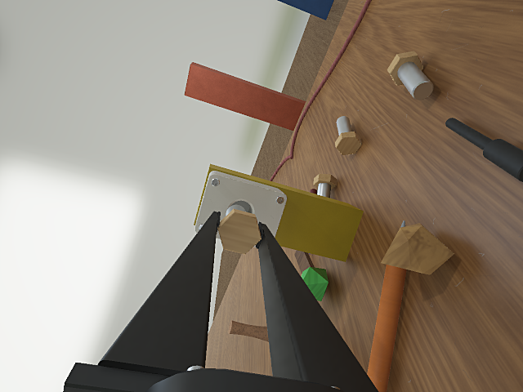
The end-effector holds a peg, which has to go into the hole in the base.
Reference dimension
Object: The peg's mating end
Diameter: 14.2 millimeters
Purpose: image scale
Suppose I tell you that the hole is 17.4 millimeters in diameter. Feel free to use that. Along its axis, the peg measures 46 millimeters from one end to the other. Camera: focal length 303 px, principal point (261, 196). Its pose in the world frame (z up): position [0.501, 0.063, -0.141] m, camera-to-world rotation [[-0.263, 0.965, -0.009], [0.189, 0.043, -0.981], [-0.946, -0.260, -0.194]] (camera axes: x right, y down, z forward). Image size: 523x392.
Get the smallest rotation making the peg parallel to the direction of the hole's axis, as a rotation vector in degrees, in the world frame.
[-1, 0, 0]

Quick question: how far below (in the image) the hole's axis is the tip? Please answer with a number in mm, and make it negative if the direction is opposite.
-1.7

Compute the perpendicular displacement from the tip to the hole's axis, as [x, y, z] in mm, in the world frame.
[0.3, 0.0, -4.6]

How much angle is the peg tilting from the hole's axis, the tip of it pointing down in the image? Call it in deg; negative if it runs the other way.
+1

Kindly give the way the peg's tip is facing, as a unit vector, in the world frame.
[-0.15, -0.99, -0.02]

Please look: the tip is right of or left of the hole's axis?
Left

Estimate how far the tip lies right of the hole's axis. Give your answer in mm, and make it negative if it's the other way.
-4.3

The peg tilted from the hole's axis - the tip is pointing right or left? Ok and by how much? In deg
Right, 1°
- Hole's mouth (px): (240, 212)
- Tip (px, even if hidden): (236, 214)
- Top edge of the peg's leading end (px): (235, 205)
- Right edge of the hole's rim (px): (252, 212)
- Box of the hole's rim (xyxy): [229, 201, 252, 223]
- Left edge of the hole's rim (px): (229, 212)
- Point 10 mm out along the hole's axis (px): (241, 215)

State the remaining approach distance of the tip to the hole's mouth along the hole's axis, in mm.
Can't tell exactly from nearly end-on: roughly 8 to 31 mm. A look from the side would help.
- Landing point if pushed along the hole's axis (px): (235, 210)
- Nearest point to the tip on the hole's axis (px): (242, 216)
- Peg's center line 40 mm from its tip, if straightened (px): (240, 231)
